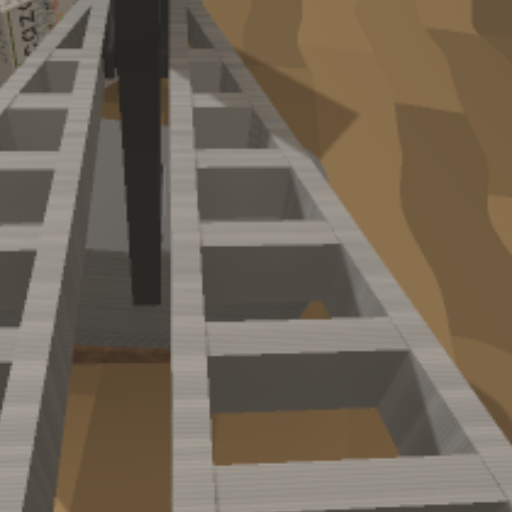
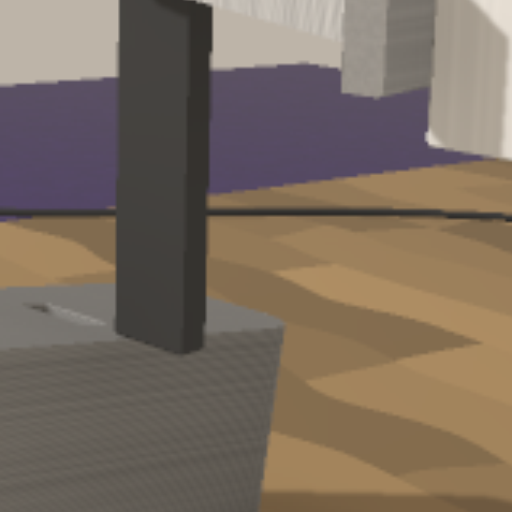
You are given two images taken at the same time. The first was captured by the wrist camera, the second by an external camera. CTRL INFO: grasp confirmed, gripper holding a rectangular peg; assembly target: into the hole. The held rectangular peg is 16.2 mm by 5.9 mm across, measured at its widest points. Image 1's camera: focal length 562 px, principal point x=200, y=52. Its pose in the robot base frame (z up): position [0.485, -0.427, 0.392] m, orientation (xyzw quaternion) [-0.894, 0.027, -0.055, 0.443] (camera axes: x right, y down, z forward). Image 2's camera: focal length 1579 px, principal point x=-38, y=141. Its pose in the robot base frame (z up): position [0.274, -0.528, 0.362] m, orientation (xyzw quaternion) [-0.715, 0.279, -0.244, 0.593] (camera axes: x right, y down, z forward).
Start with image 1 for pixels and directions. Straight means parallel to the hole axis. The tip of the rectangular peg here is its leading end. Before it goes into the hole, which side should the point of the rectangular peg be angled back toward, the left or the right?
It should be angled back toward the left.

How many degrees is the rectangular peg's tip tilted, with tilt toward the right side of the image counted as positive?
10°

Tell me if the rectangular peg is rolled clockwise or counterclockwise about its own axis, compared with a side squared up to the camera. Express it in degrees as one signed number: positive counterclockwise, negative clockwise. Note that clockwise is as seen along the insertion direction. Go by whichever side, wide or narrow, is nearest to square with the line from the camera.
-3

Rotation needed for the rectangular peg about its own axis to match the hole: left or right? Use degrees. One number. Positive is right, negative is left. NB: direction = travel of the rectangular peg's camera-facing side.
0

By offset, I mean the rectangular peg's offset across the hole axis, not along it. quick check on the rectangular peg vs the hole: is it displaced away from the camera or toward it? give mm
toward the camera, 24 mm

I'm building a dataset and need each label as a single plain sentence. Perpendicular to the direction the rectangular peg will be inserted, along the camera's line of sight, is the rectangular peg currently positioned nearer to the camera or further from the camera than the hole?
It is positioned nearer to the camera.
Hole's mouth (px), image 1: x=151, y=187
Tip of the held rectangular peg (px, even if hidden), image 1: x=148, y=271
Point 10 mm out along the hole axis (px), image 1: x=157, y=161
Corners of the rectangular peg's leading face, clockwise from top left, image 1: x=138, y=242, x=159, y=241, x=158, y=304, x=135, y=304
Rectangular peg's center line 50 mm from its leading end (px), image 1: x=142, y=107
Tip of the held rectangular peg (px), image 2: x=159, y=342
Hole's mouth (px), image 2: x=65, y=314
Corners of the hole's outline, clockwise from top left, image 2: x=23, y=305, x=47, y=303, x=108, y=323, x=84, y=325
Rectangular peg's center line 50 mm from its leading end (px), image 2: x=163, y=66
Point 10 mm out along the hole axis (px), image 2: x=71, y=262
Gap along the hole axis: 1 mm
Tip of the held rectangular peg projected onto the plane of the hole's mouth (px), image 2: x=158, y=345
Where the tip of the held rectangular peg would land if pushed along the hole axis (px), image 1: x=147, y=273

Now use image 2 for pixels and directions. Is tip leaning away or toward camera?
away

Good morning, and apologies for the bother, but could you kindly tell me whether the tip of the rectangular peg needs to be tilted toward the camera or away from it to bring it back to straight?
Toward

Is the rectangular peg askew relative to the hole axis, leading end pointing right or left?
Right

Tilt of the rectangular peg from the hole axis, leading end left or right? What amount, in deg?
Right, 7°
